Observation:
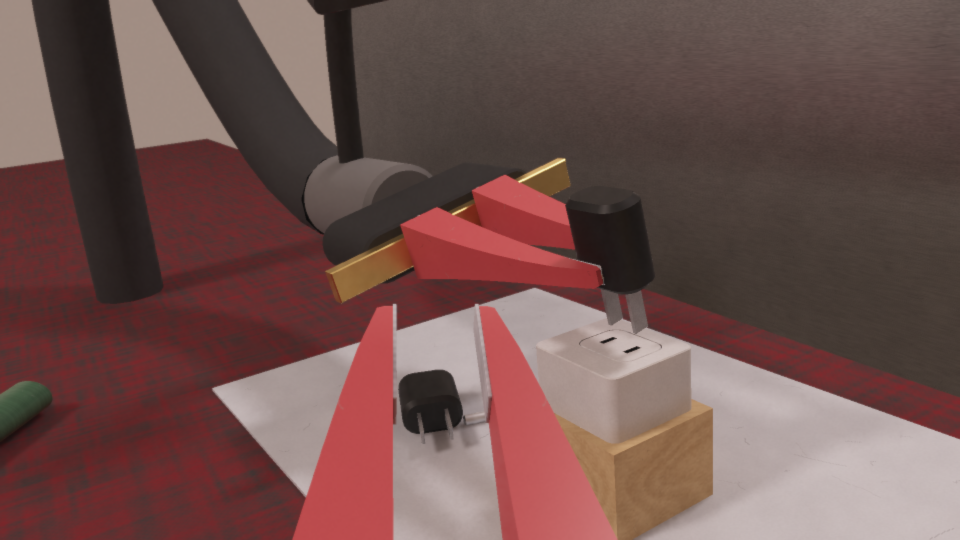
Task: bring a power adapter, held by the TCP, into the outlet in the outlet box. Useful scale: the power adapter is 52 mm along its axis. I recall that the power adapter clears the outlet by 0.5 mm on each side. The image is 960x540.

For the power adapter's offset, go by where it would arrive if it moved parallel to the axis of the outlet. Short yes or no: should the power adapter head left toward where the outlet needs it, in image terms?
Yes

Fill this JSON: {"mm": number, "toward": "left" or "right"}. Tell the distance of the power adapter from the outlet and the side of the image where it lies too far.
{"mm": 3.3, "toward": "right"}

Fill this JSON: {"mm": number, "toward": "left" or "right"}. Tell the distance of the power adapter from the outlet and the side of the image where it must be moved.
{"mm": 3.3, "toward": "left"}

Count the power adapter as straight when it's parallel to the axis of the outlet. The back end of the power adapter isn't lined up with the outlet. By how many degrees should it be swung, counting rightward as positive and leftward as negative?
+8.6°

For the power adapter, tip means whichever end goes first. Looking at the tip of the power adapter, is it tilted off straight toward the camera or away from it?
Away

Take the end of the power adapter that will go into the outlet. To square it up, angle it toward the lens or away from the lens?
Toward the lens
